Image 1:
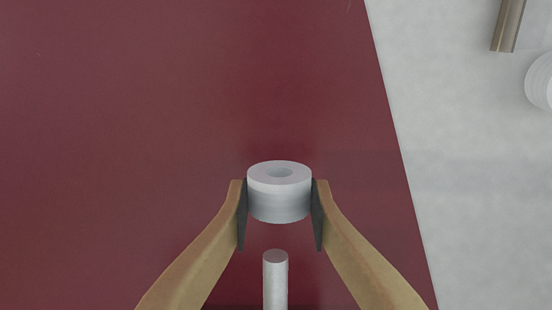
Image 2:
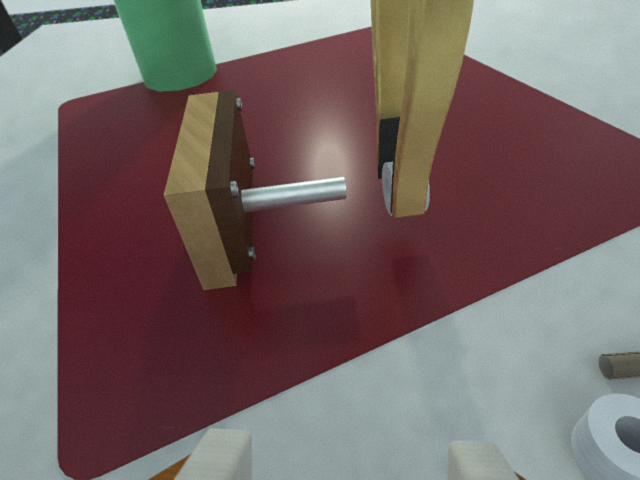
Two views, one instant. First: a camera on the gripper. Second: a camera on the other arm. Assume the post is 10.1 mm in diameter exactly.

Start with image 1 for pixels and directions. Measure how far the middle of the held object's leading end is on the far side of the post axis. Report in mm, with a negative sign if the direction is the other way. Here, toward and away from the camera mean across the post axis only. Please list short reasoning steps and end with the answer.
Image 1: leading end at [279, 208], post at [275, 255]
Image 2: leading end at [387, 189], post at [344, 187]
Let g be the gap along the axis, d the offset away from image 1's camera, and s the offset to the right in image 1
s ≈ 1.5 mm
In image 1 it looks 17.7 mm out along the axis: 0.83 g + 0.55 d = 17.7
In image 2 it looks 3.2 mm across the axis (down is positive): 0.8 d + 0.6 s = 3.2
Solving: g = 19.4 mm, d = 2.9 mm
Answer: +2.9

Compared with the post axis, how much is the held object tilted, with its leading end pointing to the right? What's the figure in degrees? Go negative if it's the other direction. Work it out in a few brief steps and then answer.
Leading end at [279, 208]
10 mm back along its center line: [279, 184]
If it were straight, that would be at [279, 184]
The difference has a component of 0.0 px to the left
At about 2.65 px/mm, that's 0.0 / 2.65 = 0.0 mm
Its back end leans asin(0.0 / 10) = 0° that way
Answer: 0

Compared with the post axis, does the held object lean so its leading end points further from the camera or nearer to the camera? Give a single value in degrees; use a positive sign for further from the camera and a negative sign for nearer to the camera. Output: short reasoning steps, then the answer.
If it were straight, the held object would be seen about 63° from end-on
It's seen about 63° from end-on
Its back end leans 63 - 63 = 0°
Answer: 0

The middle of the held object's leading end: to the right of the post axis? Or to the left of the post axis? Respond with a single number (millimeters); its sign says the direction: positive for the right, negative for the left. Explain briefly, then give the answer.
Leading end at [279, 208], post at [275, 255]
Gap along the axis ≈ 19.3 mm
Pushed straight on, it lands at [279, 251]
Its miss has a component of 3.7 px to the right
Scale that way ≈ 2.51 px/mm
Offset = 3.7 / 2.51 = 1.5 mm
Answer: +1.5

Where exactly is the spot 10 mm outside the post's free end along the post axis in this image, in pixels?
[275, 233]

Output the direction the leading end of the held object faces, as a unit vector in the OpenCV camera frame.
[0.00, 0.94, 0.34]

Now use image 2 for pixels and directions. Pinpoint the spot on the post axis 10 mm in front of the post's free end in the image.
[366, 184]

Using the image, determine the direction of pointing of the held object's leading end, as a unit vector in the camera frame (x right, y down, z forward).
[-0.99, 0.13, -0.03]

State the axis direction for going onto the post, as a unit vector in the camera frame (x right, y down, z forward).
[-0.99, 0.13, -0.03]

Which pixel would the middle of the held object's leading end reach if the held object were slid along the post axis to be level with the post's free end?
[345, 195]

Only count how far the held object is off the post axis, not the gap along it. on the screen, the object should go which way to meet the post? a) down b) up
b

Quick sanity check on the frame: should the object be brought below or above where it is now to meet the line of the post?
Above
